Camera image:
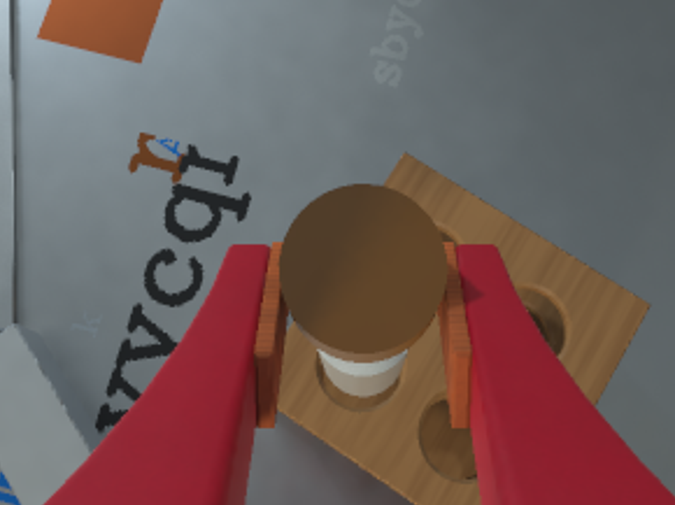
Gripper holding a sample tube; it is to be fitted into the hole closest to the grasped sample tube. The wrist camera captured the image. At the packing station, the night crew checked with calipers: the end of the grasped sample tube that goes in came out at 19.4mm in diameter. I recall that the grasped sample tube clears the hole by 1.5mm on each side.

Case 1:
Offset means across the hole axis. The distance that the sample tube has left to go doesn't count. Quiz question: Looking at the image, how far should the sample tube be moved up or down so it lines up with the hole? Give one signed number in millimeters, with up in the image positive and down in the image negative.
+1.0 mm

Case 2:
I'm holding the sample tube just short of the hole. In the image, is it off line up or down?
down

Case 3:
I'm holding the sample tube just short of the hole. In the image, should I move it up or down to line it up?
up
